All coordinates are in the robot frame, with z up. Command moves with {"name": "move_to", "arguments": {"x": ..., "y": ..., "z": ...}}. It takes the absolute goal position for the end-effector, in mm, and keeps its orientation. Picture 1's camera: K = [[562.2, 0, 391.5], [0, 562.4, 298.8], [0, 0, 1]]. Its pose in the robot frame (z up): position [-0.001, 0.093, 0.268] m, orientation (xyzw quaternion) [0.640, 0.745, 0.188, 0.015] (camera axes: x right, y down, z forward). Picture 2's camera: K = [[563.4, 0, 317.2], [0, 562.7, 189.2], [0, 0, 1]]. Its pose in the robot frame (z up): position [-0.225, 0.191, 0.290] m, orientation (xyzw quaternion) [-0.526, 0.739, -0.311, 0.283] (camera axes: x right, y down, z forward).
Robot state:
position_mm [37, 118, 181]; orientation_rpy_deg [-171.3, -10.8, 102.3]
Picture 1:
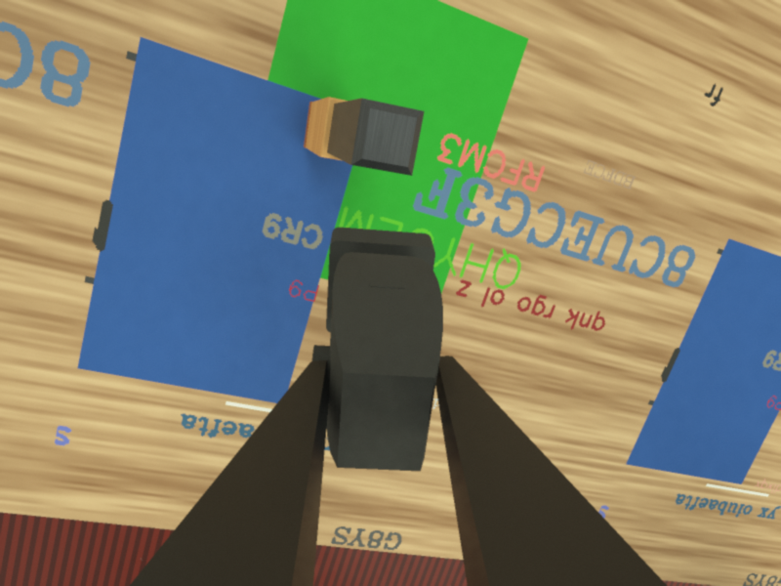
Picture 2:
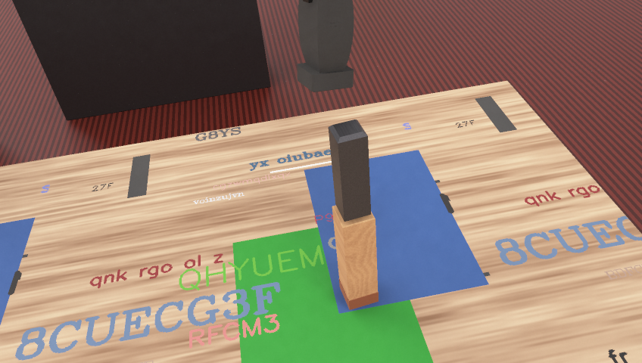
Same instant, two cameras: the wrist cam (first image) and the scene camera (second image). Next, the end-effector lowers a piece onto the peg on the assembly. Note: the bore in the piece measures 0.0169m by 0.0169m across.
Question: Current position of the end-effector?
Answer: [37, 118, 181]
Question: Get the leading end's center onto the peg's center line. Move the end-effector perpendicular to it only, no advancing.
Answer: {"name": "move_to", "arguments": {"x": 5, "y": 117, "z": 181}}
